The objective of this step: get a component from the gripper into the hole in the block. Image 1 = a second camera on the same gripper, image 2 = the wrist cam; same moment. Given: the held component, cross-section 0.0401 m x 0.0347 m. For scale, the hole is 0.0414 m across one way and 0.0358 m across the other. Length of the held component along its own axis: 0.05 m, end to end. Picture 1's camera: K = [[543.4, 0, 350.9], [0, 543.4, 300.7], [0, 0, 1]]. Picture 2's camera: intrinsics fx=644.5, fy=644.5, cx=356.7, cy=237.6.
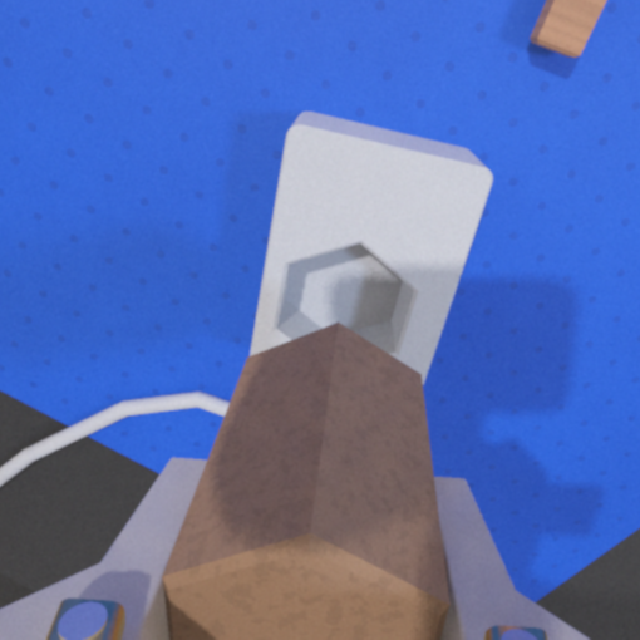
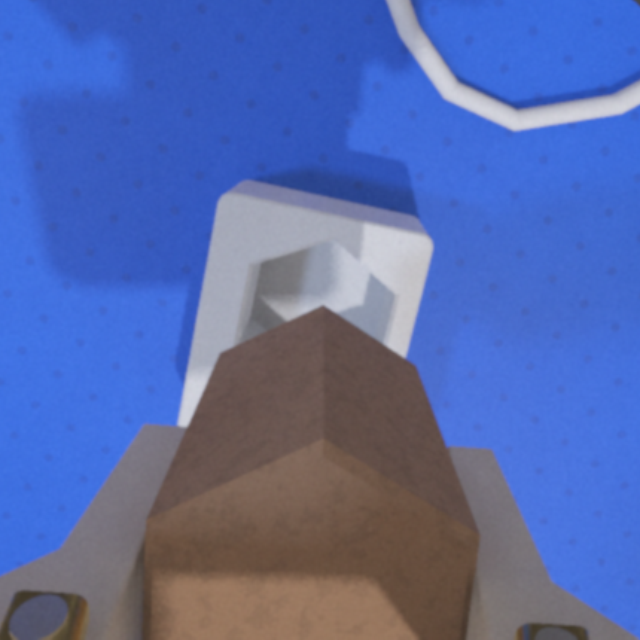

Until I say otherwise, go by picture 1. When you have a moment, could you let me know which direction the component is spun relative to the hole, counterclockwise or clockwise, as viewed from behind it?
Counterclockwise
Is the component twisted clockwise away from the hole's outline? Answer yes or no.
No
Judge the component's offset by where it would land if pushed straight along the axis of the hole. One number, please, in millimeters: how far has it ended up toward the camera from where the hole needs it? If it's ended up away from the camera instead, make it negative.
+1.6 mm
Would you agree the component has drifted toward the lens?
Yes
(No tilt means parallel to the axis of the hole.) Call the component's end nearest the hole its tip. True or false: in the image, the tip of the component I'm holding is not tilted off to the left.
True
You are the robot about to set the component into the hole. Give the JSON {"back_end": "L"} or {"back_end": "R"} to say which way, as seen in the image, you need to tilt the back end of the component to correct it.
{"back_end": "R"}
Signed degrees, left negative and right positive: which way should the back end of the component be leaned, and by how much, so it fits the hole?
+2°
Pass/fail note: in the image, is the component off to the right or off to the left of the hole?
Off to the left
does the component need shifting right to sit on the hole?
yes
